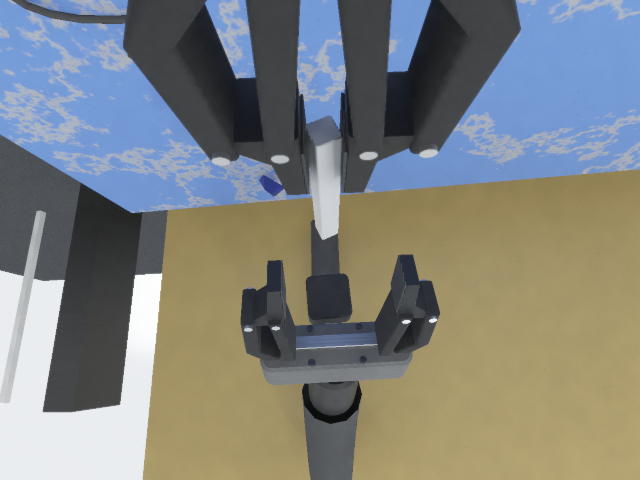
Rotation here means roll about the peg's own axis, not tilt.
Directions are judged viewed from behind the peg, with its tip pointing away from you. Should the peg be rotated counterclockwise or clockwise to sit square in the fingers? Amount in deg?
Clockwise, 23.5 degrees
